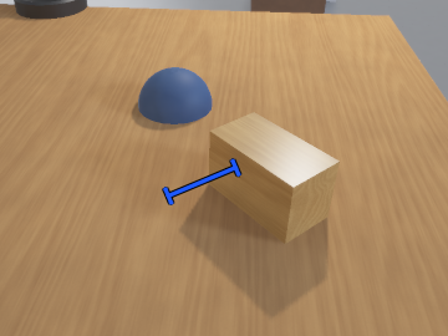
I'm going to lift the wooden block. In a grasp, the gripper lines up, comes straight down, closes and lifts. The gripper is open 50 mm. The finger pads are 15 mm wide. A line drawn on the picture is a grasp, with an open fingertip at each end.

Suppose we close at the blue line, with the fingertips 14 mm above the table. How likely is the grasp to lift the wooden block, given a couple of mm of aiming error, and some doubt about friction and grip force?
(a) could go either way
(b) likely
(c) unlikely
c
